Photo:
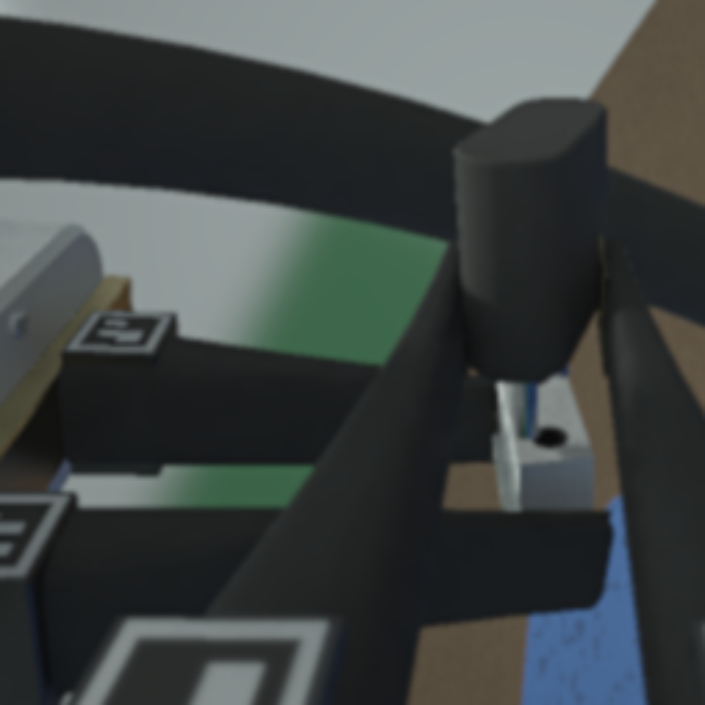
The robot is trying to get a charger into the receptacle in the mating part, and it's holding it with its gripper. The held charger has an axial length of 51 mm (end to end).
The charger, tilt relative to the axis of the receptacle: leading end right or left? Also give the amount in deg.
0°

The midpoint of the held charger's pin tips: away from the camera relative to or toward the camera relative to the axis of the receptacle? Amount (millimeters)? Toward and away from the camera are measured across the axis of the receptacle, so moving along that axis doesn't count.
Toward, 2.1 mm

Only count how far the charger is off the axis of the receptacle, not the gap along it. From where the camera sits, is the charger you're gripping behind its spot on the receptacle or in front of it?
In front

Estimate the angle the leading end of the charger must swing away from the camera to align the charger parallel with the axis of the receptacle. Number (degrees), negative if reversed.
0

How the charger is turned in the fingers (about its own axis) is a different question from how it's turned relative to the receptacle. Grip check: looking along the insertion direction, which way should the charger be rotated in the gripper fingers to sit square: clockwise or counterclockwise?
Counterclockwise

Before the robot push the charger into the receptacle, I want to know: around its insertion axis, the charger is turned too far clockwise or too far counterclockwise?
Too far clockwise

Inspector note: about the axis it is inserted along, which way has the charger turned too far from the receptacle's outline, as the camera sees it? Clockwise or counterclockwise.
clockwise

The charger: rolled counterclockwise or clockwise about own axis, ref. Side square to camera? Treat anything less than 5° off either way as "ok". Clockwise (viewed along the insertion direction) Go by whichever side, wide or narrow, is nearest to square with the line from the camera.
Clockwise
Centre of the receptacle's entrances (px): [541, 405]
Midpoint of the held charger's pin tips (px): [543, 402]
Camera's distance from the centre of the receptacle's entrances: 15.1 cm
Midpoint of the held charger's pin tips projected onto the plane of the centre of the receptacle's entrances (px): [543, 412]
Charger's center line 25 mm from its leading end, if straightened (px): [540, 275]
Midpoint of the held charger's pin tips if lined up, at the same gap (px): [540, 395]
